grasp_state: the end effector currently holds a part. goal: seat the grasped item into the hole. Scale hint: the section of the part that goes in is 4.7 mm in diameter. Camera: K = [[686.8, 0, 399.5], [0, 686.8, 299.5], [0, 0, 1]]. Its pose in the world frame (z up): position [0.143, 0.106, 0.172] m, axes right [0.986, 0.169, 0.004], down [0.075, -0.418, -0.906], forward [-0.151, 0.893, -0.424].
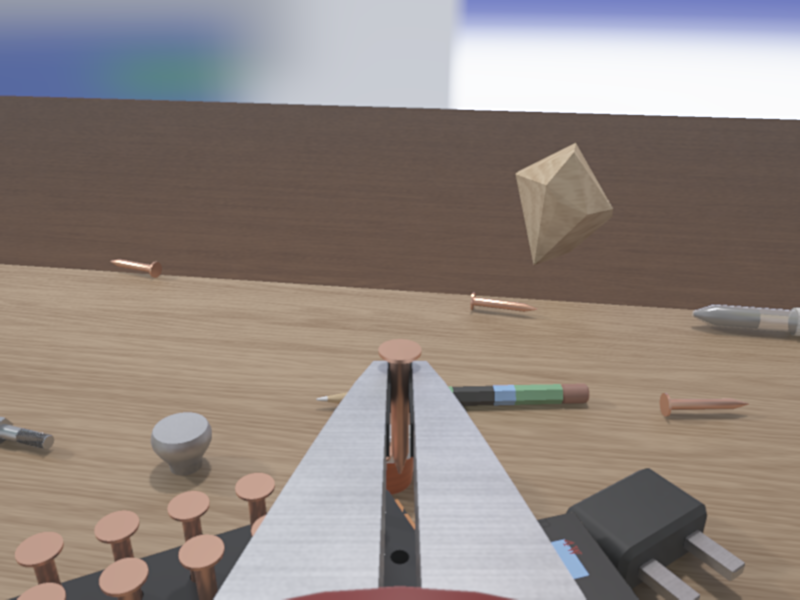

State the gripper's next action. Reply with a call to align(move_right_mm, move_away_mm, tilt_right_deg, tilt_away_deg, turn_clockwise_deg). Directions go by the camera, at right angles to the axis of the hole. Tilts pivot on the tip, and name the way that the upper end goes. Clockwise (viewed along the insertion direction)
align(0.1, 0.0, 0, 0, 0)
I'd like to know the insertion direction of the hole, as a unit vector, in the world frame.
[0.00, 0.00, -1.00]
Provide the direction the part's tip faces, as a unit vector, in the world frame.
[0.00, -0.01, -1.00]
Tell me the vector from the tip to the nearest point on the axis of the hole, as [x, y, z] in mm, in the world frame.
[0.0, 0.0, 0.0]
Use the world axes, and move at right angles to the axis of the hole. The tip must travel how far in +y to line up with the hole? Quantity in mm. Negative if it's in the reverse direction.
0.0
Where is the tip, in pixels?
[399, 473]
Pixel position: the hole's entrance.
[399, 556]
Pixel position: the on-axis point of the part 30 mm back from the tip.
[399, 373]
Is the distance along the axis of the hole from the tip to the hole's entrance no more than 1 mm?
No
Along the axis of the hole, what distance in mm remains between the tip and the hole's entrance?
29.2 mm
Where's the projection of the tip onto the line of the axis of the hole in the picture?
[400, 473]
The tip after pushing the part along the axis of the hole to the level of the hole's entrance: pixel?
[399, 556]
